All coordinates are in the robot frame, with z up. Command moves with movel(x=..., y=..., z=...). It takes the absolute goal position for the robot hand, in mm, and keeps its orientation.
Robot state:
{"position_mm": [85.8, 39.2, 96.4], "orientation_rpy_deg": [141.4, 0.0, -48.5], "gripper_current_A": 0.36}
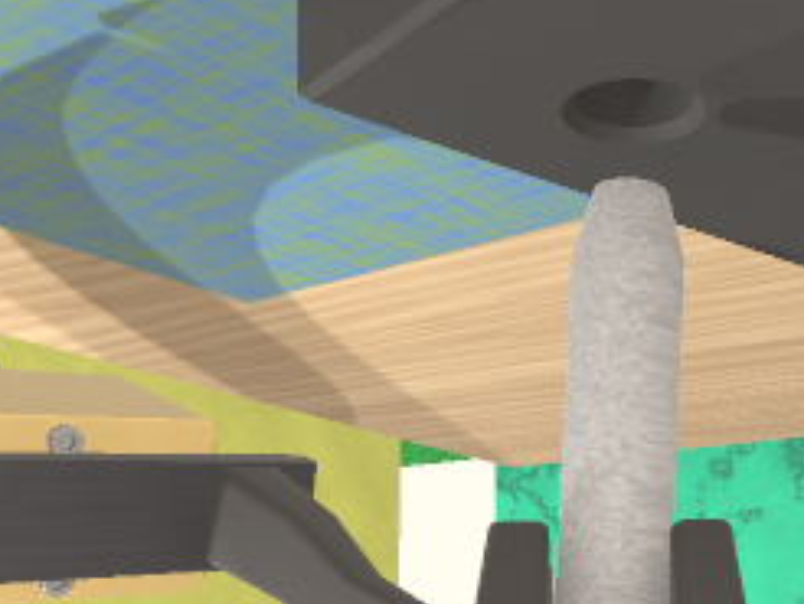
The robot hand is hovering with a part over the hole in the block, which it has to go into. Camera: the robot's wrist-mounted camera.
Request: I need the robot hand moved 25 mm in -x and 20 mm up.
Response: movel(x=60.8, y=39.2, z=116.4)

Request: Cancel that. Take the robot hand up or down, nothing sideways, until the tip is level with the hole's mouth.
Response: movel(x=85.8, y=39.2, z=90.1)
